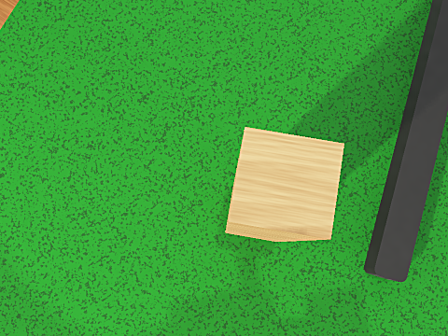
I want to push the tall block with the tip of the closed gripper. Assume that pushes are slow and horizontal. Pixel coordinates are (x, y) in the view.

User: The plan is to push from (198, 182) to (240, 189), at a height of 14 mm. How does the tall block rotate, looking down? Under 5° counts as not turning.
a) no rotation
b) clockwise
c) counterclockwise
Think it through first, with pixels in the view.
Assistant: In the view, it goes mostly right.
The center of mass is at (265, 202). Projected to the push's height, it's at (257, 210).
The push's line passes above the center of mass.
Pushing right, above the center of mass, turns it clockwise.
Answer: b
